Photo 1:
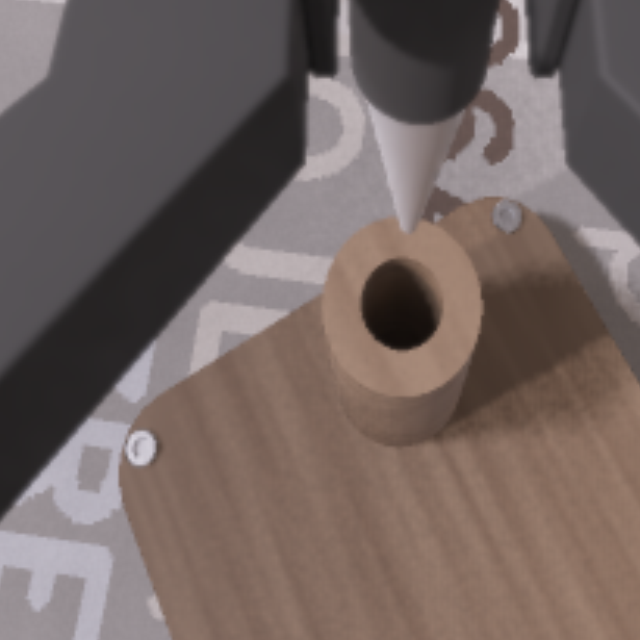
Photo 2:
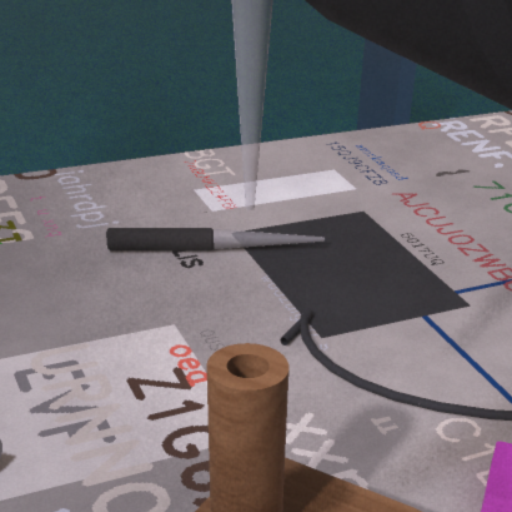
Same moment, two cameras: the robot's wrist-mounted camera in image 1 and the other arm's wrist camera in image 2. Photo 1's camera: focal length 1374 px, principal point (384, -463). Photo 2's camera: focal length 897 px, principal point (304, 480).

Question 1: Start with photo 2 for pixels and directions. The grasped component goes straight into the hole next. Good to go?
Yes. It's lined up and straight, so slide it straight in.
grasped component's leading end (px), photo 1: (409, 224)
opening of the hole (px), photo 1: (401, 303)
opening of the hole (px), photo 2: (248, 365)
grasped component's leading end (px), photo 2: (250, 208)
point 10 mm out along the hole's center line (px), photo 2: (248, 332)
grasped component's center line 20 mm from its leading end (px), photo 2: (251, 118)
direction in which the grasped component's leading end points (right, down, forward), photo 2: [-0.05, 0.75, 0.66]
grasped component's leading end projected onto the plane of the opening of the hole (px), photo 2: (248, 364)
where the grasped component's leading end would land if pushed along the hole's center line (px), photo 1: (404, 300)
